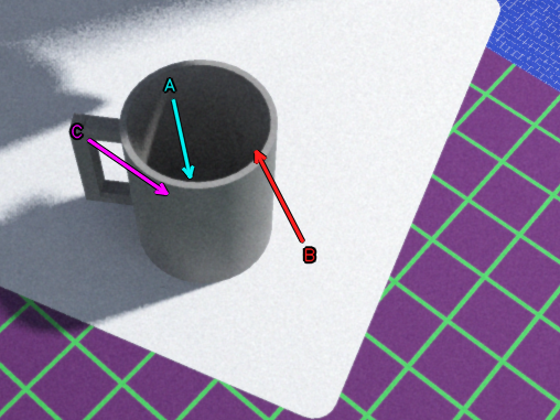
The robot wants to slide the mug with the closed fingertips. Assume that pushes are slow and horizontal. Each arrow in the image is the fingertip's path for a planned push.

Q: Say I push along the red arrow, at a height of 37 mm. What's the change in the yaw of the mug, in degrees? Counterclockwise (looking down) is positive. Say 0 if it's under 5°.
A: 30
